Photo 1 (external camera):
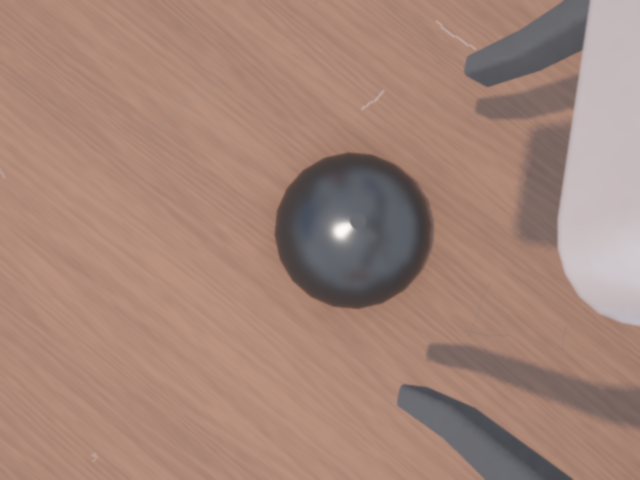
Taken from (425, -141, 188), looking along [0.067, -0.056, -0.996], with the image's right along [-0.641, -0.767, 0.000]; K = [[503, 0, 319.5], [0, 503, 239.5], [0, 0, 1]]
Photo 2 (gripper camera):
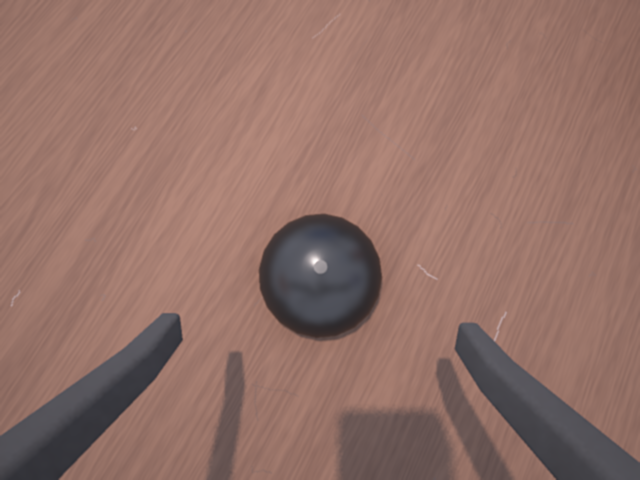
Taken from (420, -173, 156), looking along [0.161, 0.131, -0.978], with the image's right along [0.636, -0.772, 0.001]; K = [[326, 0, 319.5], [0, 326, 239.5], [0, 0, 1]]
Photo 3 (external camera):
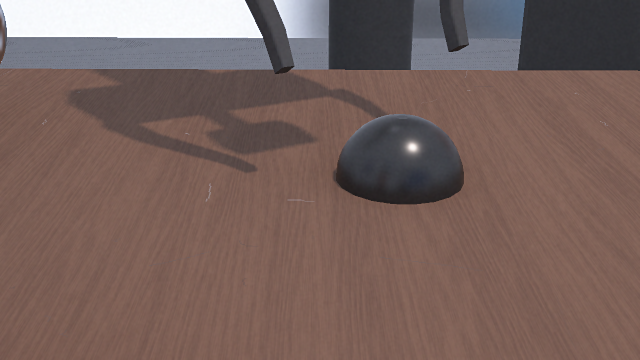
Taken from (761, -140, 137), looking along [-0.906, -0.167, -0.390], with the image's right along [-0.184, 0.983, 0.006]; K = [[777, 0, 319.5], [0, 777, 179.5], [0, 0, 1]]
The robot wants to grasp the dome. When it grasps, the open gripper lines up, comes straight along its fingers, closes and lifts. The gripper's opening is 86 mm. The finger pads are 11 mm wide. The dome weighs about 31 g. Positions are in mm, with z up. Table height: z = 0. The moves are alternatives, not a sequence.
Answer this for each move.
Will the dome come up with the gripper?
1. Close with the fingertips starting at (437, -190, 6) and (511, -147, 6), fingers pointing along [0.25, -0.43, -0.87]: No.
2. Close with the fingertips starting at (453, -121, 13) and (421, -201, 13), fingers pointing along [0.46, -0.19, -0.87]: Yes.
